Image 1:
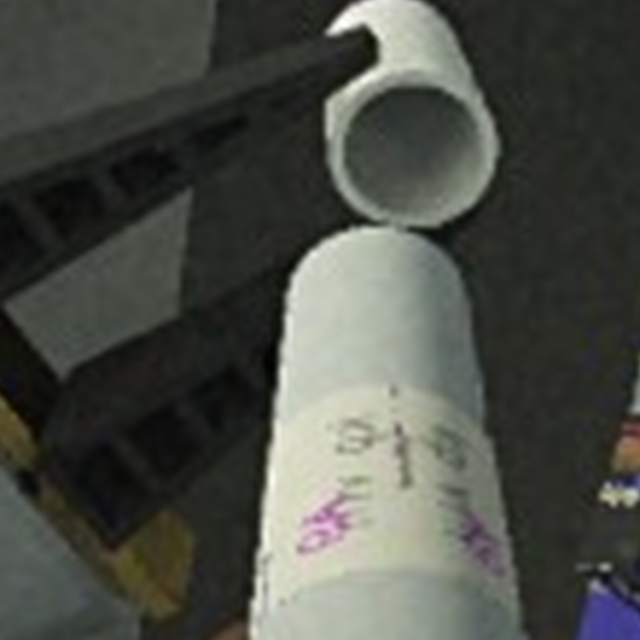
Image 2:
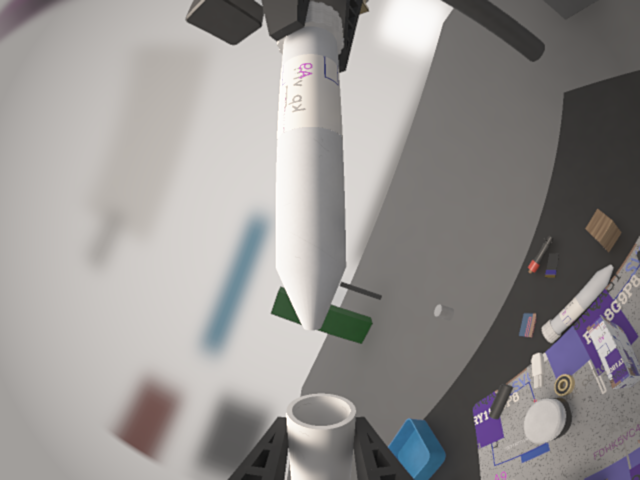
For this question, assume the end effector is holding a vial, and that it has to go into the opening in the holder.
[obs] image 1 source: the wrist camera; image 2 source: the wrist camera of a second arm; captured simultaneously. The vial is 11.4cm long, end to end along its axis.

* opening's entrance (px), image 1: [413, 150]
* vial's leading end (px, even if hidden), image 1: [375, 247]
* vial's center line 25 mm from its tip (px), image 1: [378, 333]
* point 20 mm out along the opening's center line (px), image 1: [424, 196]
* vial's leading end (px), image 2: [312, 327]
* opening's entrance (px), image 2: [321, 409]
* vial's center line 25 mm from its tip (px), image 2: [310, 243]
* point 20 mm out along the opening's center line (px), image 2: [321, 361]
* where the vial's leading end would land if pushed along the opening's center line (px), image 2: [313, 420]
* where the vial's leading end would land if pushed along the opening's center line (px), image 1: [363, 162]
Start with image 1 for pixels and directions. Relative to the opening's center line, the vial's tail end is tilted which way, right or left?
left
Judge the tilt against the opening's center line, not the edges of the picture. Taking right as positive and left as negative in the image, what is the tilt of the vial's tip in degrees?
2°
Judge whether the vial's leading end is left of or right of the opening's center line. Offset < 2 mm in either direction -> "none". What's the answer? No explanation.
left
